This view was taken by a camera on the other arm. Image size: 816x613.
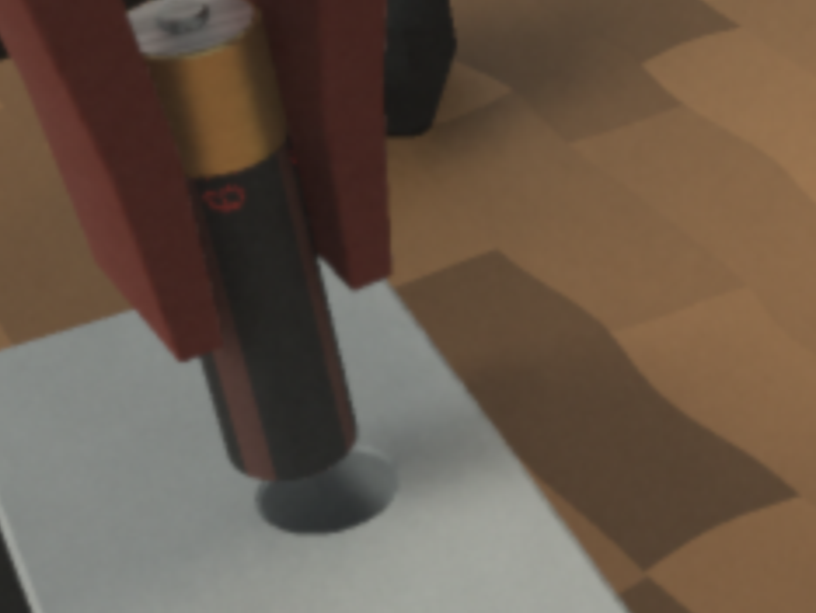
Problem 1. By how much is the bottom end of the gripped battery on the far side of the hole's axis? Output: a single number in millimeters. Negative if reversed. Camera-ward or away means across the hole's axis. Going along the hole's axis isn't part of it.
-0.4
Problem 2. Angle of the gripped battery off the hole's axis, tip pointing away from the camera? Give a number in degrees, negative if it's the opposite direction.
0
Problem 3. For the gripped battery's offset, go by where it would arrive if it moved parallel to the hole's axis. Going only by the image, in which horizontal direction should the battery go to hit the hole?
Rightward
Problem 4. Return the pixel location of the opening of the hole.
(328, 488)
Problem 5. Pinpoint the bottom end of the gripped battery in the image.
(293, 443)
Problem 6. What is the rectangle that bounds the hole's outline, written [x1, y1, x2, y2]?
[260, 446, 396, 531]
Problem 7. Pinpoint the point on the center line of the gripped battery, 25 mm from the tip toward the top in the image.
(243, 249)
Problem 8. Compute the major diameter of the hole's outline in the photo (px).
138
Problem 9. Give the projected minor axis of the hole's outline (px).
81
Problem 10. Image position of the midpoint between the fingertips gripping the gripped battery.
(243, 267)
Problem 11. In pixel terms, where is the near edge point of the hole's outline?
(339, 528)
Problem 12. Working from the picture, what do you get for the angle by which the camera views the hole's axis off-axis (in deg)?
53
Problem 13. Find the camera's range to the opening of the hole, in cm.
23.4 cm
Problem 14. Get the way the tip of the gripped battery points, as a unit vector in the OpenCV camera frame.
[0.06, 0.76, 0.65]
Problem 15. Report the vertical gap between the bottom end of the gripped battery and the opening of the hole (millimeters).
7.4
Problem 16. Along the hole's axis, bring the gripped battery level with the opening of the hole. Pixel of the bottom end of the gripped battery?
(307, 495)
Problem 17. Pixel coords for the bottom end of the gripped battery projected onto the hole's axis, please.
(315, 436)
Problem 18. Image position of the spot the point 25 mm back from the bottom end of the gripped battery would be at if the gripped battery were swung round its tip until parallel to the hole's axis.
(242, 249)
